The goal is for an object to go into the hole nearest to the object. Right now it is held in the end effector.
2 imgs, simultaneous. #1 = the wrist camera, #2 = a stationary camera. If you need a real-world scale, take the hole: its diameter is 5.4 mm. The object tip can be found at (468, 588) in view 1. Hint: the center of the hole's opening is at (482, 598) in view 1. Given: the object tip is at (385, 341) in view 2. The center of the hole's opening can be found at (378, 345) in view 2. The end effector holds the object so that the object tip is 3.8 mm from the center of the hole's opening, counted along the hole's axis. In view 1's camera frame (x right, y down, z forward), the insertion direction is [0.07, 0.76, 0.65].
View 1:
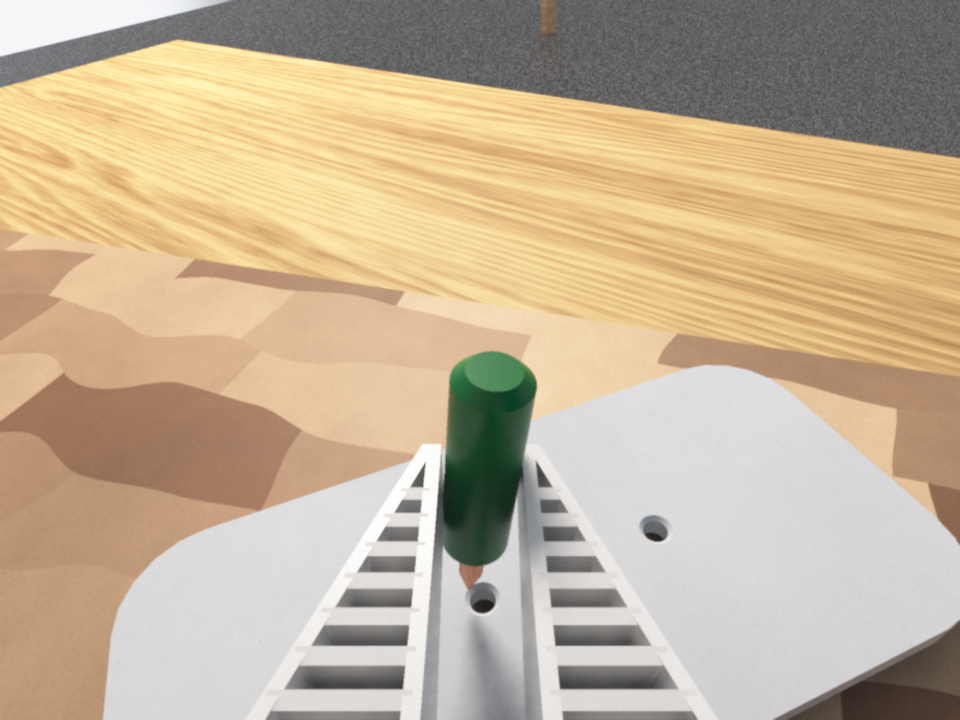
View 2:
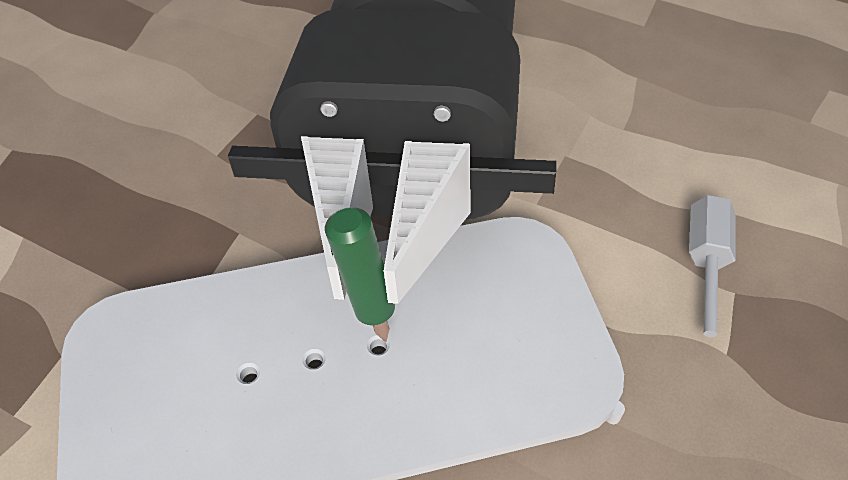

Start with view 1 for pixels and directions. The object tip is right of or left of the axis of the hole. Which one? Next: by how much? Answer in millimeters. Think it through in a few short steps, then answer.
Leading end at (468, 588), hole at (482, 598)
Gap along the axis ≈ 3.8 mm
Pushed straight in, it lands at (470, 597)
Its miss has a component of 12.2 px left
Scale that way ≈ 4.93 px/mm
Offset = 12.2 / 4.93 = 2.5 mm
Final answer: 2.5 mm left
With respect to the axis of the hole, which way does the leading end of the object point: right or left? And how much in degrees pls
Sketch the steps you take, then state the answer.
Leading end at (468, 588)
50 mm back along its center line: (489, 416)
If it were straight, that would be at (441, 412)
The difference has a component of 46.9 px right
At about 6.9 px/mm, that's 46.9 / 6.9 = 6.8 mm
Its top leans asin(6.8 / 50) = 8° that way, so its leading end points left
Final answer: 8° left
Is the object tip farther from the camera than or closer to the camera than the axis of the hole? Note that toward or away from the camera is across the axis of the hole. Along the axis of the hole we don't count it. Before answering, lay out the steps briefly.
View 1: leading end at (468, 588), hole at (482, 598)
View 2: leading end at (385, 341), hole at (378, 345)
Let g be the gap along the axis, d the offset away from view 1's camera, and s the offset to the right in view 1
s ≈ -2.5 mm
In view 1 it looks 2.3 mm out along the axis: 0.47 g + 0.88 d + 0.02 s = 2.3
In view 2 it looks 1.0 mm out along the axis: 0.48 g - 0.87 d + 0.08 s = 1.0
Solving: g = 3.7 mm, d = 0.7 mm
Final answer: farther
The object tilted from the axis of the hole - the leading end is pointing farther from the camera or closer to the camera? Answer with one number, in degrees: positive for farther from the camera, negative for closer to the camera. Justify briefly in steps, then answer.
If it were straight, the object would be seen about 29° from end-on
It's seen about 28° from end-on
Its top leans 29 - 28 = 1° closer to the camera, so its leading end points farther from the camera
Final answer: 1
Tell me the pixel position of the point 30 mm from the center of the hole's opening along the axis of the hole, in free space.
(471, 510)
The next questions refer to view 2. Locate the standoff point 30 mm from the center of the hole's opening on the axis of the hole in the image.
(373, 293)
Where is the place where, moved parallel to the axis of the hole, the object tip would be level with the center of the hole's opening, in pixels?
(386, 347)
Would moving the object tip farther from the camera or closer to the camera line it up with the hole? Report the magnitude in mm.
0.9 mm farther
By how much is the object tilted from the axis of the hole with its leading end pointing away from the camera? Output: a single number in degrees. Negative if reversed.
-3
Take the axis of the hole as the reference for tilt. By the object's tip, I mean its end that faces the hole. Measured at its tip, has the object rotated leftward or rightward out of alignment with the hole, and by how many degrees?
Rightward, 8°
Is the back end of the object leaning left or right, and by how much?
Left, 8°
